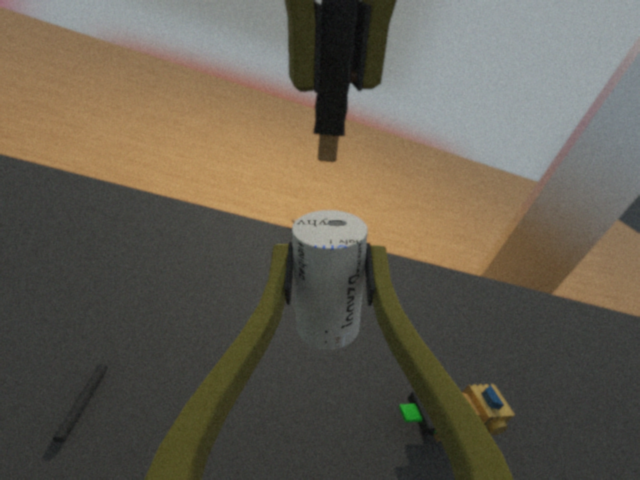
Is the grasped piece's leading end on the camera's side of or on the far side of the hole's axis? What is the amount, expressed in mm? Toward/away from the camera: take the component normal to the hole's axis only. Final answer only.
camera's side, 2 mm

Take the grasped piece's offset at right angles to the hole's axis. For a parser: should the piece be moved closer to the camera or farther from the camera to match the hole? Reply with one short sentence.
It should be moved farther from the camera.

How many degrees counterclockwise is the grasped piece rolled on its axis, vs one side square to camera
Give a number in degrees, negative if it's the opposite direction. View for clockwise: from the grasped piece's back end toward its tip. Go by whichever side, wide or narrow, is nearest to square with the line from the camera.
-1

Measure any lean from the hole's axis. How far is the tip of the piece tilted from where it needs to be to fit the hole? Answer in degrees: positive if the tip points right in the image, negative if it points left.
-4°

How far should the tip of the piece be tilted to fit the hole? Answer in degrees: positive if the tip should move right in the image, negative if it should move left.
+4°

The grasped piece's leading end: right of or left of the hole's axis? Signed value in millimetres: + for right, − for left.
-4

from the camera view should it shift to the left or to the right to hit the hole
to the right

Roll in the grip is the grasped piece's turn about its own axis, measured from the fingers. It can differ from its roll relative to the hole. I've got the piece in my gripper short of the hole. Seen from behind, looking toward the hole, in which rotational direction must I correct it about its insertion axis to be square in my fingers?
Counter-clockwise

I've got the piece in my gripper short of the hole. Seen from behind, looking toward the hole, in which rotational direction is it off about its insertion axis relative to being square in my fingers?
Clockwise

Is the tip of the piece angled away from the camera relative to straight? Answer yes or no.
yes

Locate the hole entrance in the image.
(336, 223)

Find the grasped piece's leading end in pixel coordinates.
(327, 160)

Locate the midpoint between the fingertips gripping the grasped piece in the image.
(334, 86)

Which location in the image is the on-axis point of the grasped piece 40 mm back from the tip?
(337, 29)

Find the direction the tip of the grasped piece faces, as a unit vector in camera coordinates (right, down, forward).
[-0.07, 0.82, 0.57]

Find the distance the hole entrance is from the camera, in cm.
14.1 cm

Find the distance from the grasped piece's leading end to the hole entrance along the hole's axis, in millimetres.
26 mm

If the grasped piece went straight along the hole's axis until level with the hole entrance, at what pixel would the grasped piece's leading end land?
(326, 224)

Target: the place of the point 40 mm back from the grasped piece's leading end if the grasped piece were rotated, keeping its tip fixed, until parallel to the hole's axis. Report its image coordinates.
(328, 28)
